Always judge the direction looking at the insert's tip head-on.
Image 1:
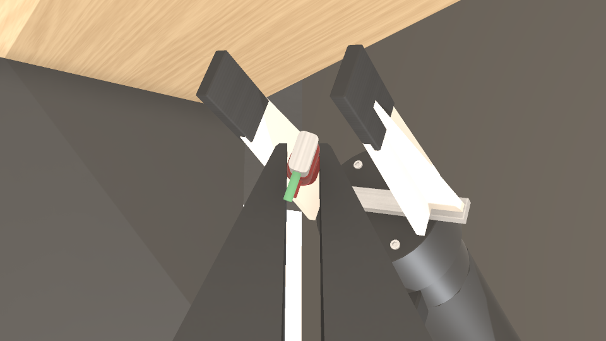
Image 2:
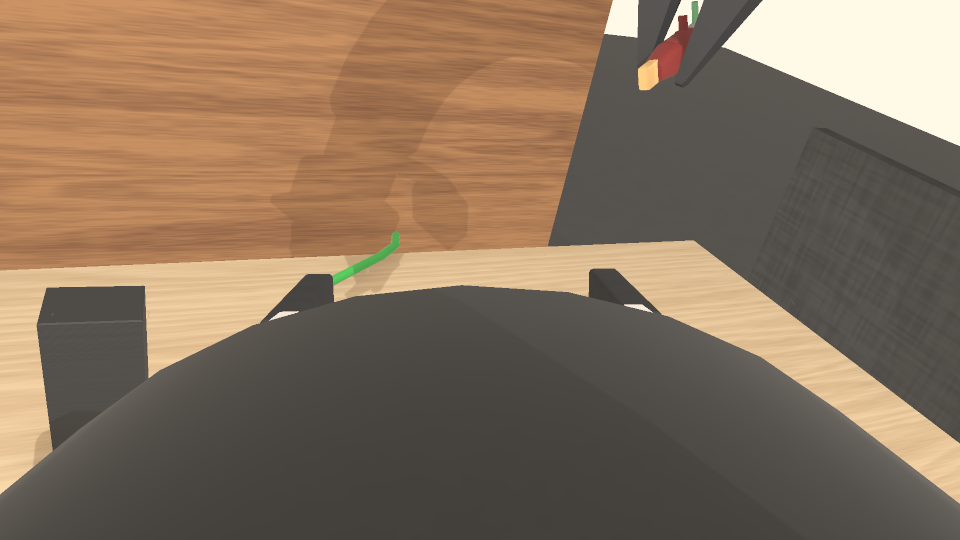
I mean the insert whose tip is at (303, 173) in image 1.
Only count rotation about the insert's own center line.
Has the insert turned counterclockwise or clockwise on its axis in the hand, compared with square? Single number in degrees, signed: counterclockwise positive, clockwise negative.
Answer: 19
